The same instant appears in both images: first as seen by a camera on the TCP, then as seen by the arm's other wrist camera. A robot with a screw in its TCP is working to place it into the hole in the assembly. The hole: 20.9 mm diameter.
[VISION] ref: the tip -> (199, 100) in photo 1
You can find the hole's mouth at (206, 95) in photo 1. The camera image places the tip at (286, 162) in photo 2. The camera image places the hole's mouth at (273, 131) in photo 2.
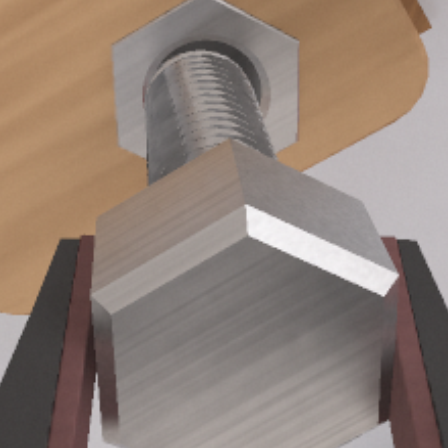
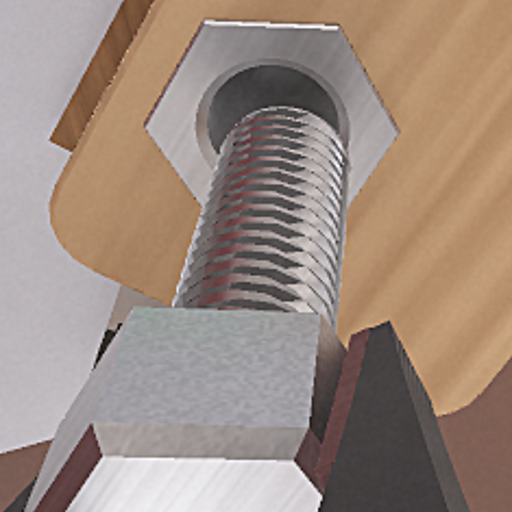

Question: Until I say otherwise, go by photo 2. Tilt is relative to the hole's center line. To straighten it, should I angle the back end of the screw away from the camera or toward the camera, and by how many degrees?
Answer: Toward the camera, 3.7 degrees

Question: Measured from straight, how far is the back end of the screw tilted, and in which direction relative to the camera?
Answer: 3.7°, away from the camera

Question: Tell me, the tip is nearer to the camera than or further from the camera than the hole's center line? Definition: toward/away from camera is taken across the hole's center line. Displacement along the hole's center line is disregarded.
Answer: further

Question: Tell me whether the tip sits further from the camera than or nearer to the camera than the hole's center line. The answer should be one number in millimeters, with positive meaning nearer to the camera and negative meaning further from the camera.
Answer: -1.2

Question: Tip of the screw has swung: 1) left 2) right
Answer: 2

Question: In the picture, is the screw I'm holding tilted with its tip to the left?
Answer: No
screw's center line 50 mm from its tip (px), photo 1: (224, 237)
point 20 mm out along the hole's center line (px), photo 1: (206, 140)
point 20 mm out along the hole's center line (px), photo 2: (266, 186)
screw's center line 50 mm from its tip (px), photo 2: (245, 371)
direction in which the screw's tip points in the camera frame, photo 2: [-0.05, -0.55, 0.84]
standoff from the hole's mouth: 8.4 mm
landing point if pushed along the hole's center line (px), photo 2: (288, 140)
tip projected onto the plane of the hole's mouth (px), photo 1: (199, 83)
